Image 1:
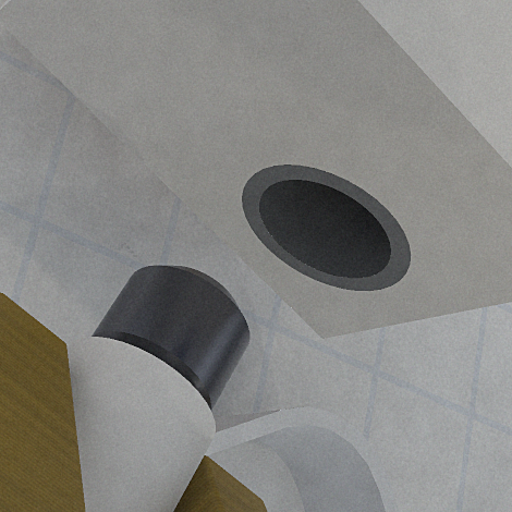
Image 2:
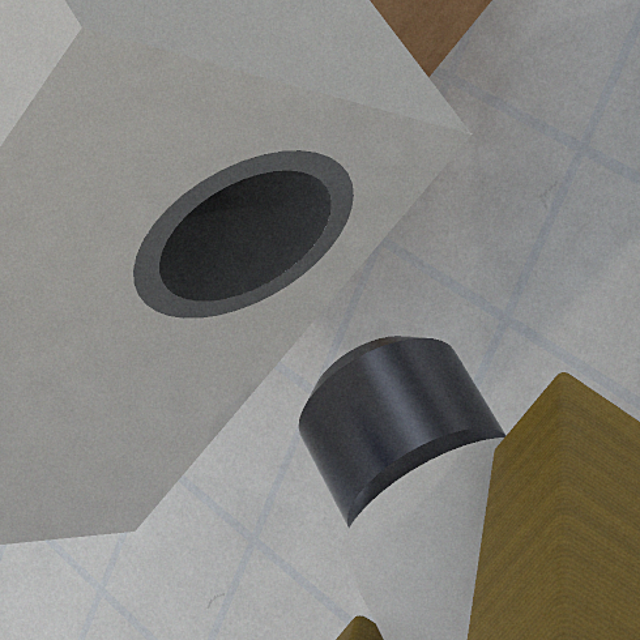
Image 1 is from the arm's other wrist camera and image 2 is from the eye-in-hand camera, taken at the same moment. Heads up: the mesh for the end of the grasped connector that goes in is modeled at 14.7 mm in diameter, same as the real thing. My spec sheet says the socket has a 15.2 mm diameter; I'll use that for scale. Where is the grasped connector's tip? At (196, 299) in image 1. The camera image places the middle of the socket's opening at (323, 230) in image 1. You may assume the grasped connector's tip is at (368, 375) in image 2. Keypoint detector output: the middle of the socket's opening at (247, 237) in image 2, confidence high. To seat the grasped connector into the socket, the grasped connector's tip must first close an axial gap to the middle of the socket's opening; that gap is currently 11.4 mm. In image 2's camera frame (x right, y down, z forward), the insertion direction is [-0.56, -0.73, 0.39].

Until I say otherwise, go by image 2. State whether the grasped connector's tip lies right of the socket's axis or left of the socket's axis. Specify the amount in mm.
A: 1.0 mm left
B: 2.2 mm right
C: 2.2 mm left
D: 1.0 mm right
B

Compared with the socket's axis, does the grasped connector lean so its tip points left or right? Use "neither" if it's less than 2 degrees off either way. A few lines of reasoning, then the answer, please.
Tip at (368, 375)
10 mm back along its center line: (420, 468)
If it were straight, that would be at (428, 466)
The difference has a component of 7.1 px left
At about 12.3 px/mm, that's 7.1 / 12.3 = 0.6 mm
Its tail end leans asin(0.6 / 10) = 3° that way, so its tip points right
So: right

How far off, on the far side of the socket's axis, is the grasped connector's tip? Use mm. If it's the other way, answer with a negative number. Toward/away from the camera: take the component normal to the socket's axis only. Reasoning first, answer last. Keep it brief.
Image 2: tip at (368, 375), socket at (247, 237)
Image 1: tip at (196, 299), socket at (323, 230)
Let g be the gap along the axis, d the offset away from image 2's camera, and s the offset to the right in image 2
s ≈ 2.2 mm
In image 2 it looks 15.2 mm out along the axis: 0.83 g + 0.55 d - 0.01 s = 15.2
In image 1 it looks -8.0 mm across the axis (right is positive): -0.87 d + 0.5 s = -8.0
Solving: g = 11.4 mm, d = 10.5 mm
So: 10.5

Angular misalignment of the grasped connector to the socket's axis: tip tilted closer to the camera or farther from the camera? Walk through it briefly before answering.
If it were straight, the grasped connector would be seen about 64° from end-on
It's seen about 60° from end-on
Its tail end leans 64 - 60 = 4° closer to the camera, so its tip points farther from the camera
So: farther
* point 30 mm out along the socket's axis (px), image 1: (191, 452)
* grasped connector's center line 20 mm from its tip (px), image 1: (109, 440)
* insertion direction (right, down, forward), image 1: [0.53, -0.72, 0.45]
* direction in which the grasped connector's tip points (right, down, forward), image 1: [0.50, -0.69, 0.52]
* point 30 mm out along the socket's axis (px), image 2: (435, 529)
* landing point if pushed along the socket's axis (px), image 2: (305, 279)
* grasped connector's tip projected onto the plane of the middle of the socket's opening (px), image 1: (243, 225)
